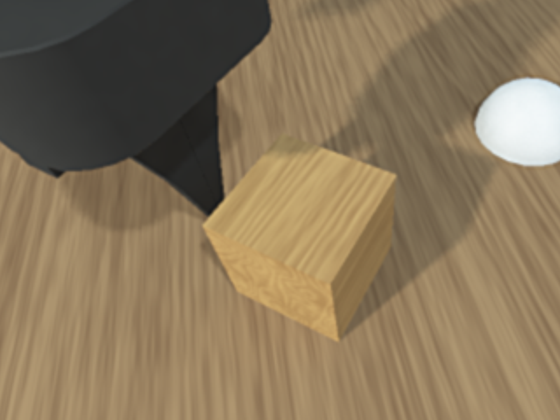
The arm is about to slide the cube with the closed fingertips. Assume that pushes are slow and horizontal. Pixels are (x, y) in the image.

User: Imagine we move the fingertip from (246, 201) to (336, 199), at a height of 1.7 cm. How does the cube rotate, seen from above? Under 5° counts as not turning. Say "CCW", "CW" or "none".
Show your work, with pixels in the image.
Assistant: In the image, it goes mostly right.
The center of mass is at (310, 237). Projected to the push's height, it's at (312, 249).
The push's line passes above the center of mass.
Pushing right, above the center of mass, turns it clockwise.
Answer: CW
